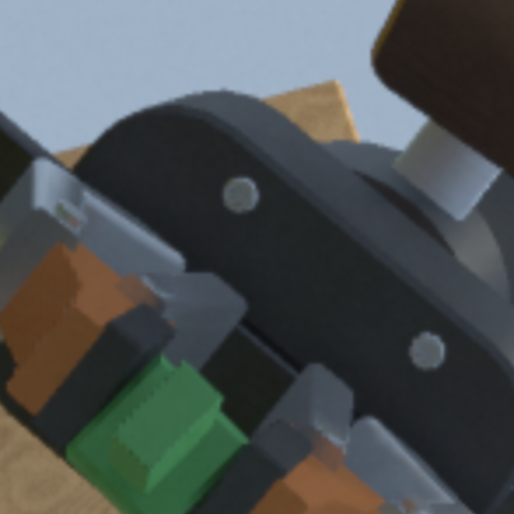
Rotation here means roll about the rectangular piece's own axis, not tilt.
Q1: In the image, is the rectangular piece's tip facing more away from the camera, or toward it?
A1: toward
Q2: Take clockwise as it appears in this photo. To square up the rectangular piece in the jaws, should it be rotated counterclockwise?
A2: yes
